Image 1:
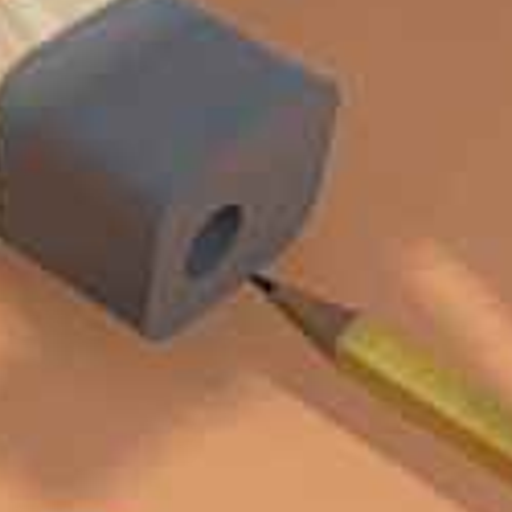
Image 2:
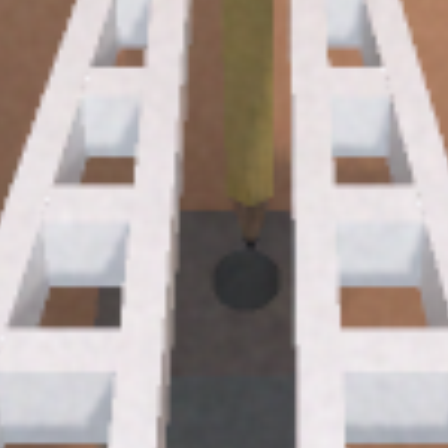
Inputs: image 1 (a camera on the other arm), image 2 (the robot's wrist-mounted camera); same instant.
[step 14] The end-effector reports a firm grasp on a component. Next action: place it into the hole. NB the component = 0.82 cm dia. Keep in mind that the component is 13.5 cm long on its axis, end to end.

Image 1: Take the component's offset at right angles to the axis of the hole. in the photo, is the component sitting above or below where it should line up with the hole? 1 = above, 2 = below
2
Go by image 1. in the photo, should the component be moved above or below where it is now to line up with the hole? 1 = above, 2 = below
1
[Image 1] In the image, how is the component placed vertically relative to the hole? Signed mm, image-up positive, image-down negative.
-1.0 mm
